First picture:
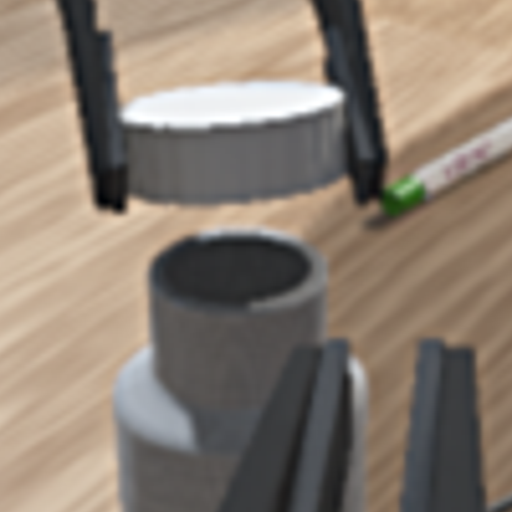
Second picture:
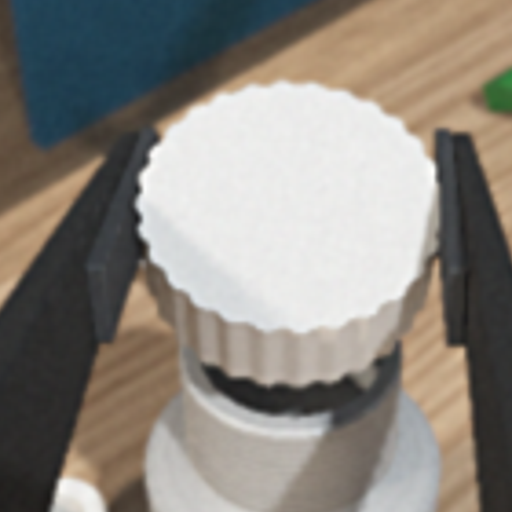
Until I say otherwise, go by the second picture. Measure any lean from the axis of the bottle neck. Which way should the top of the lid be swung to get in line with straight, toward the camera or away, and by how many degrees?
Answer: Away from the camera, 14°
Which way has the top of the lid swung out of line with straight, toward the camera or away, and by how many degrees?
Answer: Toward the camera, 14°
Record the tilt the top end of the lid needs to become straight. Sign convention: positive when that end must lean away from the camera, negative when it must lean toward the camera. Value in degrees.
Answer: 14°
